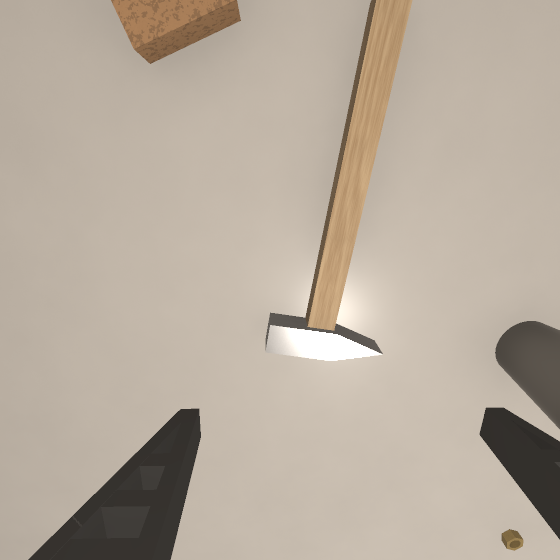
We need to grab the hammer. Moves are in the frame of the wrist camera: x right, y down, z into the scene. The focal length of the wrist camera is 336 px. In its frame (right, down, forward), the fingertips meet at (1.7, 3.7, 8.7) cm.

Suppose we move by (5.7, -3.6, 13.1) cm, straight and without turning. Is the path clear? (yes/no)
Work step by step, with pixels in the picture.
Path of the gripper's tip: (343, 422) to (393, 281)
Height above the table: 16.5 cm to 3.1 cm
Nothing is in the way.
Answer: yes

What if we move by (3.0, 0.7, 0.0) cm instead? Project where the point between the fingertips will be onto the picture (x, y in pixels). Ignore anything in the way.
(457, 449)

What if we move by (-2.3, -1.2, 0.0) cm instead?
(255, 377)

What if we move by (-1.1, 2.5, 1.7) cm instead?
(298, 479)

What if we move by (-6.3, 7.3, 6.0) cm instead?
(173, 530)

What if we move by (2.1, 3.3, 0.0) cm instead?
(425, 549)

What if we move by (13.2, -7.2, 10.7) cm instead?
(535, 219)

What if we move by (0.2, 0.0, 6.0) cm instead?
(322, 364)
